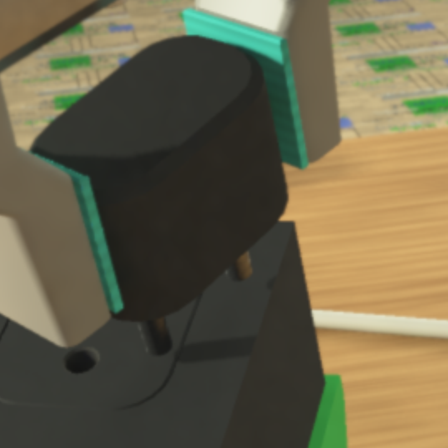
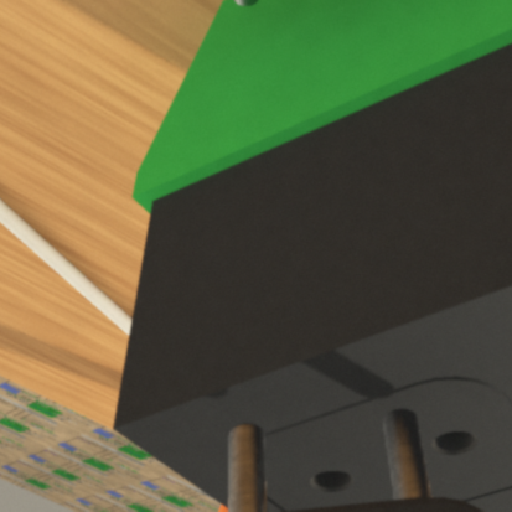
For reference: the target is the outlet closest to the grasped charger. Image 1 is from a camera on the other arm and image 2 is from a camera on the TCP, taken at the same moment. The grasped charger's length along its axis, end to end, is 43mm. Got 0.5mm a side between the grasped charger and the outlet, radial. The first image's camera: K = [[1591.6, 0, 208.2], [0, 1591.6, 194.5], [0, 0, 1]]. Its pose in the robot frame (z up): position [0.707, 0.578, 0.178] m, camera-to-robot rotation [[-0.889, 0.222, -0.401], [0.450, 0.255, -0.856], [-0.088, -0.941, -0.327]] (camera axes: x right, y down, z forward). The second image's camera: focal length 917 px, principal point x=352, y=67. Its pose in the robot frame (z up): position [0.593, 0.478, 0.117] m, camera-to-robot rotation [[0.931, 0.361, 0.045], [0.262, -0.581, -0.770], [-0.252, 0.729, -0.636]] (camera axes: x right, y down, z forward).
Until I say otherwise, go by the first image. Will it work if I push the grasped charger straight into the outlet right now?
Not yet. Swing the grasped charger's rear end 5° away from the camera, pivoting on its leading end. Twist it 29° counterclockwise, as seen from its rear end. Shift the grasped charger 16.3 mm left and 7.7 mm away from the camera. Then slide it straight in.
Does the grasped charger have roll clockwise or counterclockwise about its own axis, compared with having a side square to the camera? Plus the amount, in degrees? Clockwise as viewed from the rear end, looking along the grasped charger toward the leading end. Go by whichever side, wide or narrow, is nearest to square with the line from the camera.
counterclockwise, 35°
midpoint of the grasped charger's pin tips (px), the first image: x=200, y=310
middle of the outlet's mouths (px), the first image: x=98, y=319
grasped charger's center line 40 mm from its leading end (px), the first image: x=147, y=122
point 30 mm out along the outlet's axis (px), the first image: x=55, y=176
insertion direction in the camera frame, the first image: [0.18, 0.78, 0.60]
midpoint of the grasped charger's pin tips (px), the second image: x=323, y=423
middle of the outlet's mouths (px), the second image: x=392, y=462
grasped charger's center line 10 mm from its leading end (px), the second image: x=330, y=501
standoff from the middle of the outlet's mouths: 2.6 mm
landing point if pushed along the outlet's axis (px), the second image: x=323, y=403
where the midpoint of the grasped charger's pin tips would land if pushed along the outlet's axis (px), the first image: x=203, y=322
